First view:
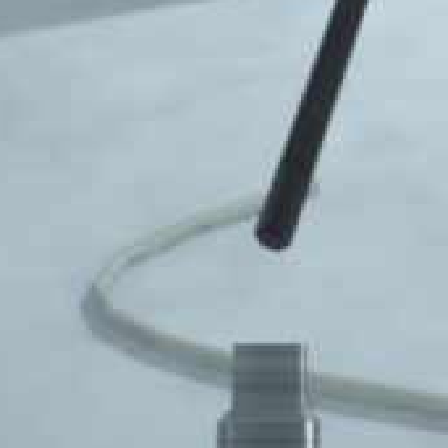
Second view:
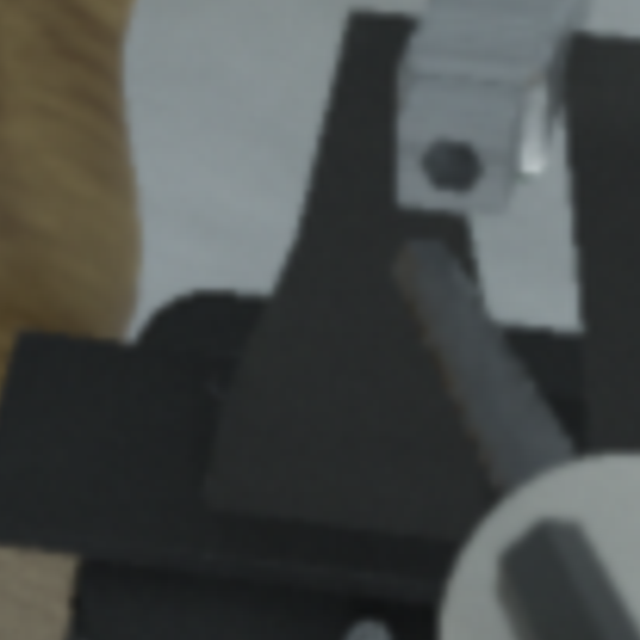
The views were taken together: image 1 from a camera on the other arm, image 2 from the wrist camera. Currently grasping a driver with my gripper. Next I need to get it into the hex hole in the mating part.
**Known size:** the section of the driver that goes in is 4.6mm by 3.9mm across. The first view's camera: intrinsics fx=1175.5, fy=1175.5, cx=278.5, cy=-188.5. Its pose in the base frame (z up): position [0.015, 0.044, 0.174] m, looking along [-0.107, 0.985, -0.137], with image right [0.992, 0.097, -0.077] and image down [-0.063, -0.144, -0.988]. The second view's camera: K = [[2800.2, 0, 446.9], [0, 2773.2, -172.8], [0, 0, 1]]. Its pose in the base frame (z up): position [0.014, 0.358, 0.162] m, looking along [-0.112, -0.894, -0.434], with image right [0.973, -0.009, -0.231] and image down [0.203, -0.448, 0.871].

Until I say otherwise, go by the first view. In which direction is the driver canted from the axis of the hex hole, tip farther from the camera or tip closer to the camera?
closer

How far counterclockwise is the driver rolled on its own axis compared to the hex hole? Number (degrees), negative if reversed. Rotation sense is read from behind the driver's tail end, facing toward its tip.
+4

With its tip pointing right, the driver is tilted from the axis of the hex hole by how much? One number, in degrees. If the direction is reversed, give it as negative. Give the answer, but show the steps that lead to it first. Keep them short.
Tip at x=271, y=241
30 mm back along its center line: x=334, y=53
If it were straight, that would be at x=273, y=1
The difference has a component of 63.2 px right
At about 7.51 px/mm, that's 63.2 / 7.51 = 8.4 mm
Its tail end leans asin(8.4 / 30) = 16° that way, so its tip points left
Answer: -16

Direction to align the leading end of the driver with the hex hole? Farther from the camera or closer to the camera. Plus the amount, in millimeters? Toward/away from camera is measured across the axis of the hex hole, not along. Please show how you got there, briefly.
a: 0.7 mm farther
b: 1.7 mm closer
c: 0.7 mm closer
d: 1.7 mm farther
The first view: tip at x=271, y=241, hex hole at x=269, y=348
The second view: tip at x=424, y=267, hex hole at x=451, y=166
Let g be the gap along the axis, d the offset away from the first view's camera, and s the offset to the right in the first view
s ≈ 0.1 mm
In the first view it looks 11.3 mm out along the axis: 0.99 g - 0.13 d = 11.3
In the second view it looks 7.2 mm out along the axis: 0.52 g - 0.82 d - 0.25 s = 7.2
Solving: g = 11.2 mm, d = -1.7 mm
Answer: d
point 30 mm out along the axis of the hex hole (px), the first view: x=271, y=89
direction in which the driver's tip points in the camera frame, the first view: [-0.28, 0.58, -0.77]
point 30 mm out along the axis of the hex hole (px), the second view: x=364, y=397
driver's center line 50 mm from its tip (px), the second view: x=530, y=463
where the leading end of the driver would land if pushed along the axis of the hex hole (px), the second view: x=453, y=188
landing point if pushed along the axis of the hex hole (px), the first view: x=270, y=345

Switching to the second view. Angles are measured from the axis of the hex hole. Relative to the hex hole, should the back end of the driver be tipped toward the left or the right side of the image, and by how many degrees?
Toward the left side, 10 degrees

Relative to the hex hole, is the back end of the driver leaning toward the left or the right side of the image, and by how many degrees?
Toward the right side, 10 degrees
